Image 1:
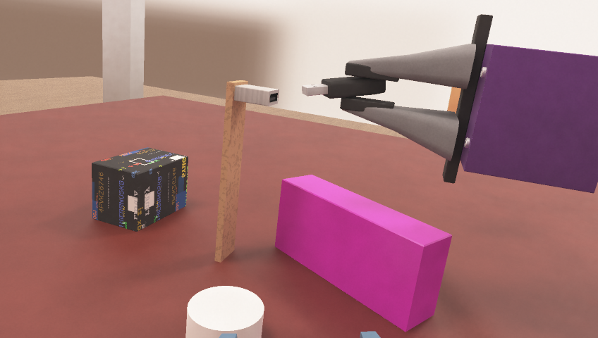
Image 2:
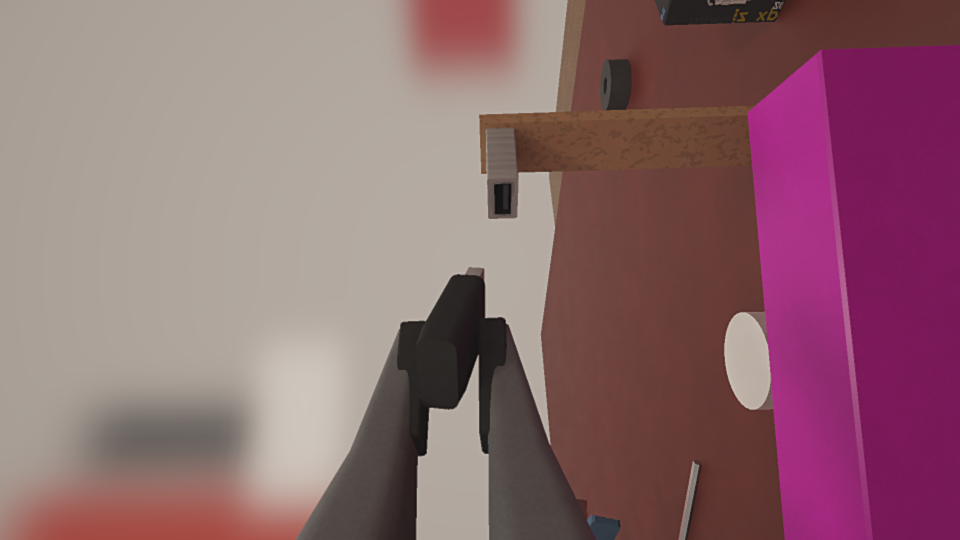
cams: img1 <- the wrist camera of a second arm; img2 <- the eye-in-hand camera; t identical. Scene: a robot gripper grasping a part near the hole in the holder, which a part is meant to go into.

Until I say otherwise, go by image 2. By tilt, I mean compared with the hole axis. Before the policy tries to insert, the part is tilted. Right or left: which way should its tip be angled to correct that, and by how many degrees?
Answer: Left, 10 degrees
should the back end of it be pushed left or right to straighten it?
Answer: right
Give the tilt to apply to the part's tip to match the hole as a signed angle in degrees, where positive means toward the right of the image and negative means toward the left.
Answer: -10°
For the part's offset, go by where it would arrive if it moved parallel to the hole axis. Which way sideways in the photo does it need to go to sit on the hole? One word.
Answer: right
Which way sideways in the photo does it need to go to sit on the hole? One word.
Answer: right
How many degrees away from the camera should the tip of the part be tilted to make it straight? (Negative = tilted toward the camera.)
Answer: -30°
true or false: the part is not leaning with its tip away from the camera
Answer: false
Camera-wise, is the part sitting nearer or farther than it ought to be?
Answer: farther
